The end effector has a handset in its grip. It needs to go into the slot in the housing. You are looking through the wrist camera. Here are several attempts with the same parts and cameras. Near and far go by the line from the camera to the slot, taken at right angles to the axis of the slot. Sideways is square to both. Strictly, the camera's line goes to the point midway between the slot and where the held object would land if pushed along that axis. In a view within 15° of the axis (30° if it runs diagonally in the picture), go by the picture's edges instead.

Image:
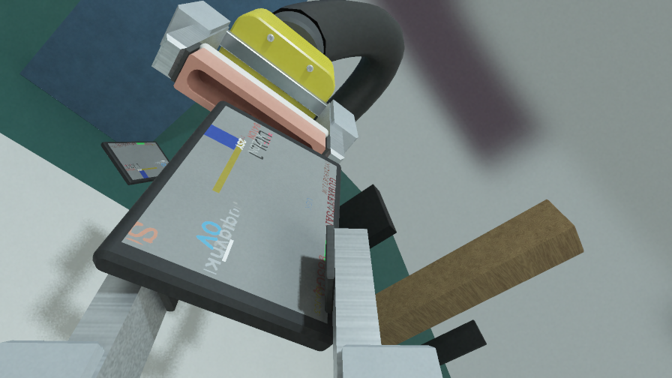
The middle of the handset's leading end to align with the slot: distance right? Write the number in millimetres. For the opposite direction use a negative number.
-16
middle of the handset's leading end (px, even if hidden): (281, 139)

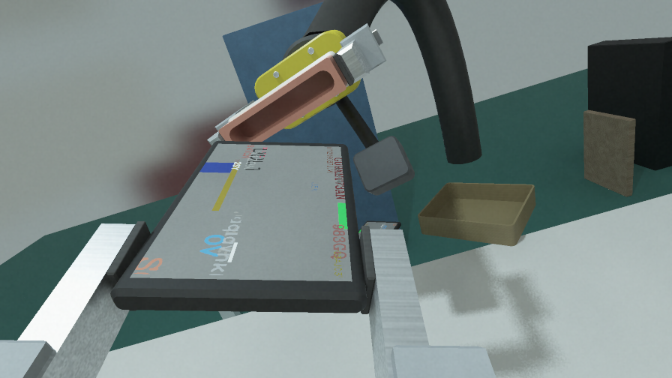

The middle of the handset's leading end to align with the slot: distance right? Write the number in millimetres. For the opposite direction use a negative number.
-7

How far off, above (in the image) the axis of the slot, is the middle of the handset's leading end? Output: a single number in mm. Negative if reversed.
-12
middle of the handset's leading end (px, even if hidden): (281, 148)

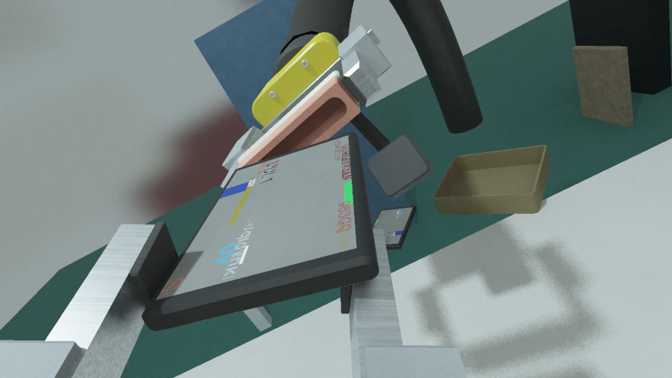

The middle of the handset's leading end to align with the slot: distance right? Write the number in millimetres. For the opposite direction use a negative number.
-3

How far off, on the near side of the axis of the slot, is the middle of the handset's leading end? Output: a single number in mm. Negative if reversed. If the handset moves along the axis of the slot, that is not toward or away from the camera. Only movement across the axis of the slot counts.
-1
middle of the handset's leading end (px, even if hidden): (295, 157)

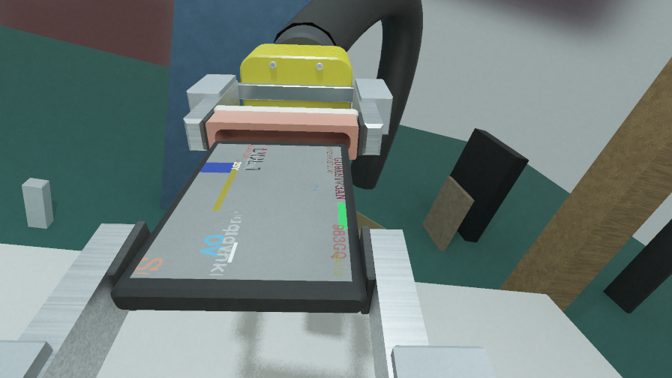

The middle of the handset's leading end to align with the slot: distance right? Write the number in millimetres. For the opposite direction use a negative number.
0

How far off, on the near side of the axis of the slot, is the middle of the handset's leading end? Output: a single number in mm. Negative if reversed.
0
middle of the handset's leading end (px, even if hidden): (281, 148)
